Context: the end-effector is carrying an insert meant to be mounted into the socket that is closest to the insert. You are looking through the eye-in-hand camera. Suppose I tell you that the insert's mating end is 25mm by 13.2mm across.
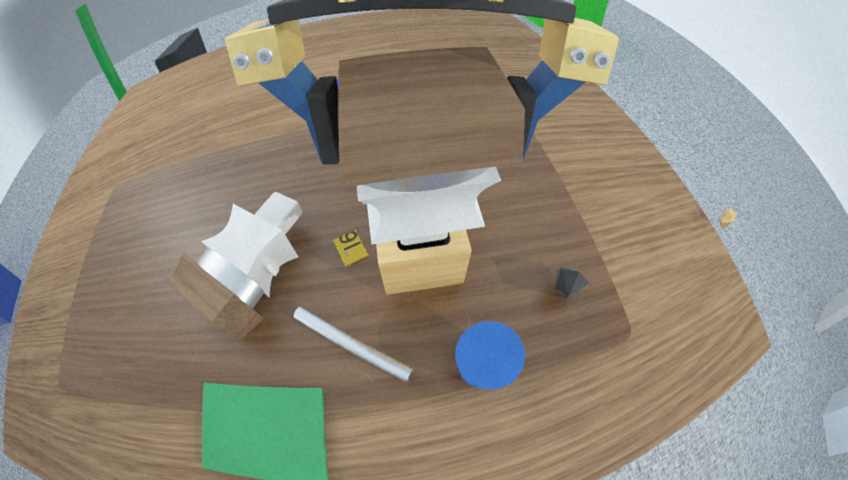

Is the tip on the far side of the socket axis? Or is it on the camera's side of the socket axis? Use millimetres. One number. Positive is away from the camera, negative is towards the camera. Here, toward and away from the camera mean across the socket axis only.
0

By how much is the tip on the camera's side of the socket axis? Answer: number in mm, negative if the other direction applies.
0

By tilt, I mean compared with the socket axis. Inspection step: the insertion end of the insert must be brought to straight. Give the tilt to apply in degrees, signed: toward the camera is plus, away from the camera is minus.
7°

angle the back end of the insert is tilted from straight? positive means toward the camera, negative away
+7°

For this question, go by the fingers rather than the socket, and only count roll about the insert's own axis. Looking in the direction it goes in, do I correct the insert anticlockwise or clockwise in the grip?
clockwise

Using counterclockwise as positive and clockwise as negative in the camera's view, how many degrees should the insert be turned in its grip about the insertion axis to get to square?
-10°
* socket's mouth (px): (422, 234)
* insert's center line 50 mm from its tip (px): (423, 174)
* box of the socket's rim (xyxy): [396, 220, 449, 250]
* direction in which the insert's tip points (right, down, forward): [-0.01, 0.44, 0.90]
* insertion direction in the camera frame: [0.00, 0.55, 0.84]
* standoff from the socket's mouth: 3 mm
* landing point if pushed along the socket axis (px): (422, 234)
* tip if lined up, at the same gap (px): (422, 231)
